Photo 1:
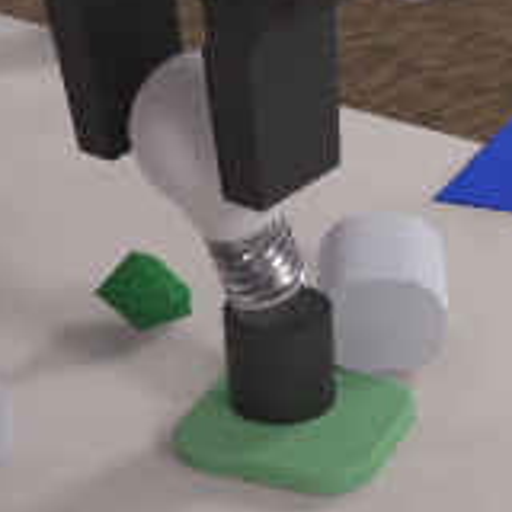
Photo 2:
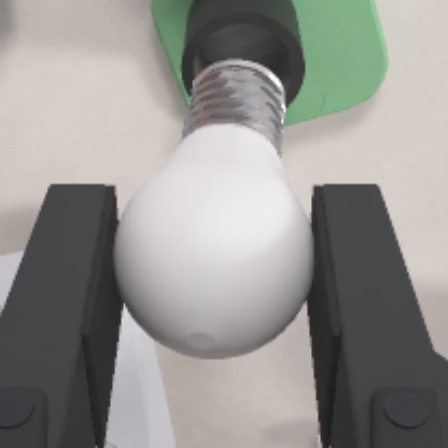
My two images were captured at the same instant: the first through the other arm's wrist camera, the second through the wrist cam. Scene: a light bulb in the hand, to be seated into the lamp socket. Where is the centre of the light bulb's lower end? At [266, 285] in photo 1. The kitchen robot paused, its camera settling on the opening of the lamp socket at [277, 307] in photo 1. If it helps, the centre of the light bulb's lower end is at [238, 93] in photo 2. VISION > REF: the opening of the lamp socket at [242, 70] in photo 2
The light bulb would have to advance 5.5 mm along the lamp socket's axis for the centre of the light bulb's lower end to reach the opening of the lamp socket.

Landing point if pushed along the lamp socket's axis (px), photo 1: [267, 310]
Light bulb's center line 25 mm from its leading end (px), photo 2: [222, 200]
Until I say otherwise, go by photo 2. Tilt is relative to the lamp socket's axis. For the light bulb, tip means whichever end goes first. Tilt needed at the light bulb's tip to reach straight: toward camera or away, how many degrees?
Away, 15°
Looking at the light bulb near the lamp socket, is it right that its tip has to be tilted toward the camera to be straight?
No
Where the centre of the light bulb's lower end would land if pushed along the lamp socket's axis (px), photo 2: [238, 80]
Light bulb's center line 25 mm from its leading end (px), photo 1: [227, 179]
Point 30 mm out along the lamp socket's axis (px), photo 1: [270, 167]
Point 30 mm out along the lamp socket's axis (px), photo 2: [244, 154]
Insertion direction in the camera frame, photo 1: [0.03, 0.84, 0.54]
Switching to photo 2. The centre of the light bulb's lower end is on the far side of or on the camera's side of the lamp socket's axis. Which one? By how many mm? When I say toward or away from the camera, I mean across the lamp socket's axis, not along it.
2 mm to the far side
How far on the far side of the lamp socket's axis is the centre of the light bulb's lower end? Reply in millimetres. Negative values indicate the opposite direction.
2
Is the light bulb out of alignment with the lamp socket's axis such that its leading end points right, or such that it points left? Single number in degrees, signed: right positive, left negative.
6
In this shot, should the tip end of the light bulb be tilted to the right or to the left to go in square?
It should be tilted to the left.
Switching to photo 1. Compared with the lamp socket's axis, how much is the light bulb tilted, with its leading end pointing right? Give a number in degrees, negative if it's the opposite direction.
15
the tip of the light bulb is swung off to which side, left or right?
right
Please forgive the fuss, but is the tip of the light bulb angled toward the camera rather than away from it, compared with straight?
No
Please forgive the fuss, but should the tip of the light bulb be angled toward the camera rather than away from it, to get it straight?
Yes
